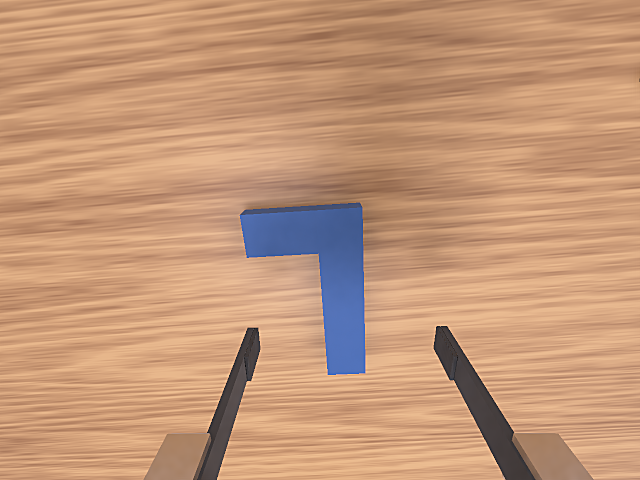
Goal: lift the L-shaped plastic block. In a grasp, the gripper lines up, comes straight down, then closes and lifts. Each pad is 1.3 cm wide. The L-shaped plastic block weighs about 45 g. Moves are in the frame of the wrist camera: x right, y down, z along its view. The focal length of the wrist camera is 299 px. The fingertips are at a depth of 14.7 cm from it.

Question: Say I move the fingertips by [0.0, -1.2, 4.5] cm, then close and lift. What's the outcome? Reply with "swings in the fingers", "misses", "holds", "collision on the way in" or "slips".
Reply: holds
